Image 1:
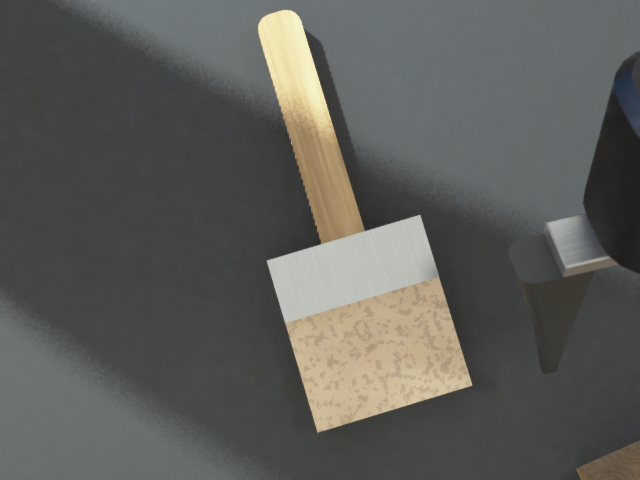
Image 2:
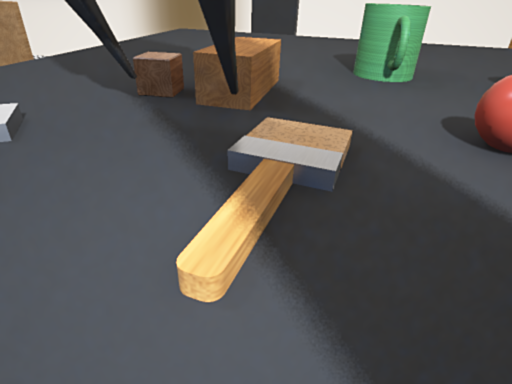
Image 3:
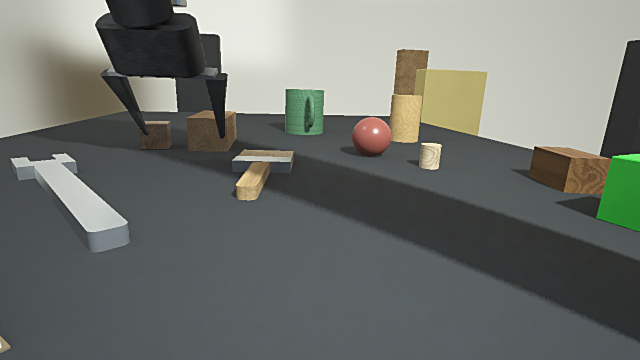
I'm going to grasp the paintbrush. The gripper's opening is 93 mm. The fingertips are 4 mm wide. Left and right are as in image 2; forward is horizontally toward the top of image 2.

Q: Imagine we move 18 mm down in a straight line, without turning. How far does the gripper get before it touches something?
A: All the way
